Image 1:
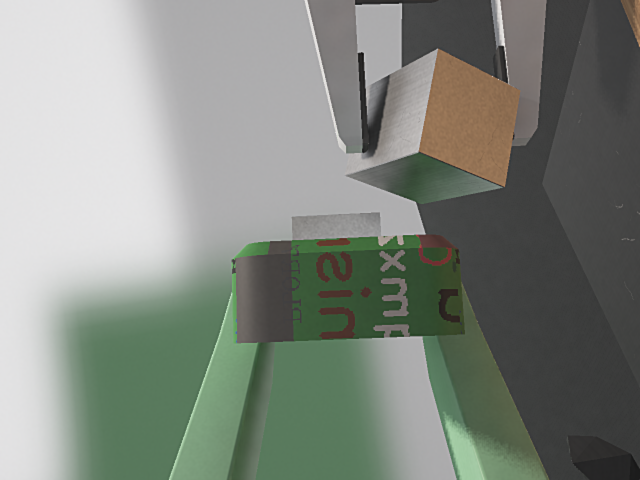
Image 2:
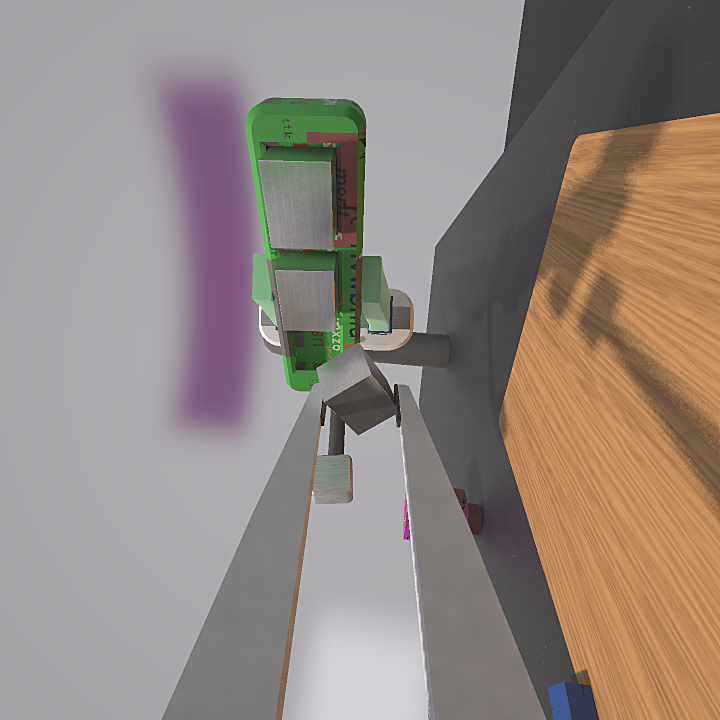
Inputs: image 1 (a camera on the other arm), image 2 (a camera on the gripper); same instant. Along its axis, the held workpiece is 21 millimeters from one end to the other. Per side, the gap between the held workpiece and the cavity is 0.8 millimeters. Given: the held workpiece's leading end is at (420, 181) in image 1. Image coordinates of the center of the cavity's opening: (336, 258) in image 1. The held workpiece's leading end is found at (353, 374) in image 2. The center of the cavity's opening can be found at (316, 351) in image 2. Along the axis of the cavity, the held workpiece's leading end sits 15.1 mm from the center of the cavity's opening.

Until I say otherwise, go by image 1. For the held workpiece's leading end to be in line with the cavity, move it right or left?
left

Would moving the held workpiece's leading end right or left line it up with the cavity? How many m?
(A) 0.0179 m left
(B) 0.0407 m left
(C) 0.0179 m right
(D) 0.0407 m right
A

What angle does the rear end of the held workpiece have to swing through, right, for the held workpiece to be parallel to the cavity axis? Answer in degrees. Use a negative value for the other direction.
-14

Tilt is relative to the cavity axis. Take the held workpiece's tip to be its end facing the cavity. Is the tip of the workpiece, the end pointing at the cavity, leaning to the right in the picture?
No

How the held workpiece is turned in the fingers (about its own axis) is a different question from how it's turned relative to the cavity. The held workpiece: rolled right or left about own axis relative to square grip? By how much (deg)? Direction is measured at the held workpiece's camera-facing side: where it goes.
right, 30°

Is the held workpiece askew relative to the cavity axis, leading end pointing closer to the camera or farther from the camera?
closer

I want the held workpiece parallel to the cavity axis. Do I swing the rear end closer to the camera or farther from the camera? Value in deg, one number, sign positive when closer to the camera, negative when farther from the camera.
4

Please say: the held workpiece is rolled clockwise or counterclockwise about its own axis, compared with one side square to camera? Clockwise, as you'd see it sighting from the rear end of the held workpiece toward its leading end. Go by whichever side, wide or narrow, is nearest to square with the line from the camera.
counterclockwise

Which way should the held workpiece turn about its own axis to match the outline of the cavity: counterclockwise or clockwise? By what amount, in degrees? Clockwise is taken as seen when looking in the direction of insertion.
clockwise, 31°

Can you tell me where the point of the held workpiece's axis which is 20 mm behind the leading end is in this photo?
(437, 92)

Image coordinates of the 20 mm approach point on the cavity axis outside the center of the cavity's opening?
(332, 162)

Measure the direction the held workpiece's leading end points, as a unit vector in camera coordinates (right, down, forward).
[-0.21, 0.96, -0.19]

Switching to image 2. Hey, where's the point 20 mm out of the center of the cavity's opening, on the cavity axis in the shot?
(311, 381)

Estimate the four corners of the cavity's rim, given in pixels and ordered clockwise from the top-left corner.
(288, 326), (339, 327), (340, 373), (295, 372)

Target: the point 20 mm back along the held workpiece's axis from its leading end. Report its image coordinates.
(363, 405)

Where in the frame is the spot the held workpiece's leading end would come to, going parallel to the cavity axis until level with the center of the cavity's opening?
(354, 351)

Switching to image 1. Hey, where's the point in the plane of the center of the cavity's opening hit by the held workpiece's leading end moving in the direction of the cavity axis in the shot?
(424, 254)
